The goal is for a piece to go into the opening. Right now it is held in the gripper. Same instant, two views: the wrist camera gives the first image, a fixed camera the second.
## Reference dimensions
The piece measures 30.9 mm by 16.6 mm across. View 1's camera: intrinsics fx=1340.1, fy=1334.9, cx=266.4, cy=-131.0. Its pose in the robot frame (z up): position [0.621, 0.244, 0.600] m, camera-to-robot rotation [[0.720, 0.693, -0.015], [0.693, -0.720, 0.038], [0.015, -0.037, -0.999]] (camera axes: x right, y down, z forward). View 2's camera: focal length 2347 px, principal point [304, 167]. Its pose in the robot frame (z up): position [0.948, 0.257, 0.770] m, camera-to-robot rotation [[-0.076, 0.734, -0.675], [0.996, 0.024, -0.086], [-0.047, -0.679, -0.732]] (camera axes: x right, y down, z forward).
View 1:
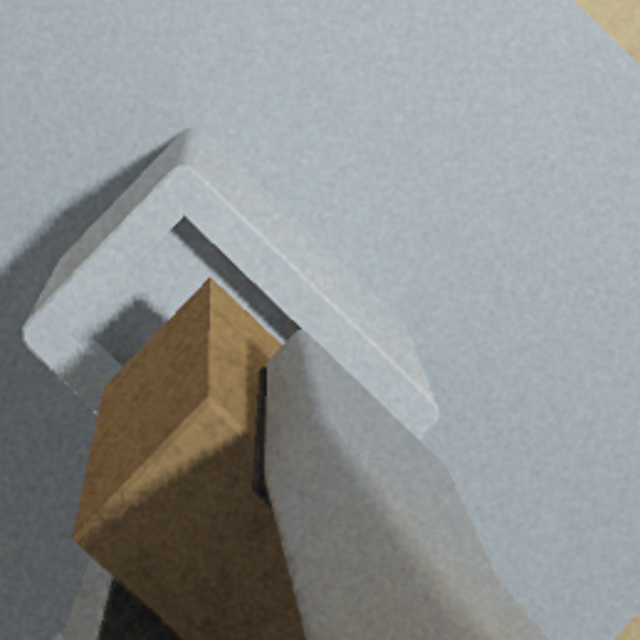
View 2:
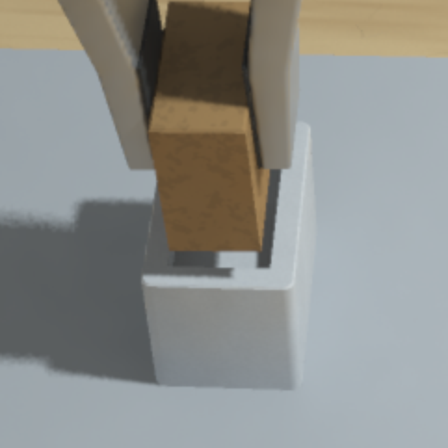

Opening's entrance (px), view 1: [230, 374]
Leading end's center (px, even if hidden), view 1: [259, 426]
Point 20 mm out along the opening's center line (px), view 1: [228, 441]
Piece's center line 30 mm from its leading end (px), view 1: [270, 571]
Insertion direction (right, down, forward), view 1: [-0.02, 0.04, 1.00]
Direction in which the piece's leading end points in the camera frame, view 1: [-0.04, -0.01, 1.00]
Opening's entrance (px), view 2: [227, 200]
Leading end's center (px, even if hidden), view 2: [223, 186]
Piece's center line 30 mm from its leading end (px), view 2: [207, 76]
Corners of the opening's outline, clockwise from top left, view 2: [187, 134], [285, 137], [270, 269], [167, 266]
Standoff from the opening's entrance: 8.4 mm
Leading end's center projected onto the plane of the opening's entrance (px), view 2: [226, 217]
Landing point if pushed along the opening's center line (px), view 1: [258, 398]
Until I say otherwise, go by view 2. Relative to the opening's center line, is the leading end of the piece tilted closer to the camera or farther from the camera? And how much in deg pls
Farther, 2°
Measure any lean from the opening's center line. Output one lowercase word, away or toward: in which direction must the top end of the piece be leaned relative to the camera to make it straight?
away
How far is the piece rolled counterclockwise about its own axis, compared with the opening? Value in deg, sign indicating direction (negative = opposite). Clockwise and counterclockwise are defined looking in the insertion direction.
0
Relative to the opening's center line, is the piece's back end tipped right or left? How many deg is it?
Left, 1°
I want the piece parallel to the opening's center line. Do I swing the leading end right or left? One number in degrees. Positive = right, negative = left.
-1
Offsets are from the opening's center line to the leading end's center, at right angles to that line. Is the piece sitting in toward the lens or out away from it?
in
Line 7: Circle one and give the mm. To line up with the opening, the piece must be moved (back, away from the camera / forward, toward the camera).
Back, away from the camera, 4.2 mm
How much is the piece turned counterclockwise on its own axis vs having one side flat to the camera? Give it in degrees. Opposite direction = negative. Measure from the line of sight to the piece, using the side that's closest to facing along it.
-12
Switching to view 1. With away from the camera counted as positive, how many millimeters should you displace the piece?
-2.8 mm
